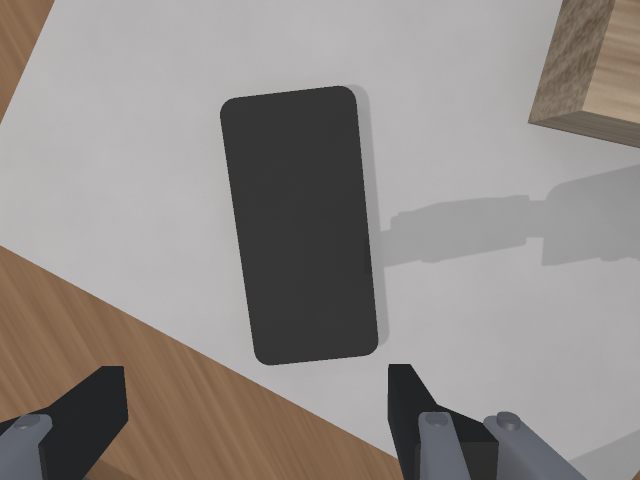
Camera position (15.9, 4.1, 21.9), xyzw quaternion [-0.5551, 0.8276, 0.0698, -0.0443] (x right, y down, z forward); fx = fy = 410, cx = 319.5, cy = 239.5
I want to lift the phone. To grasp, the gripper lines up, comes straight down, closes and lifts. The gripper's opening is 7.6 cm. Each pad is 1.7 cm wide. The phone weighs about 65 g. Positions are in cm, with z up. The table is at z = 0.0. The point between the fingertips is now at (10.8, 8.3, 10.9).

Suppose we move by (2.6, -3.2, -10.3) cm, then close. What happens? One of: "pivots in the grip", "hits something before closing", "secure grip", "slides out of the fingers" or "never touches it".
hits something before closing
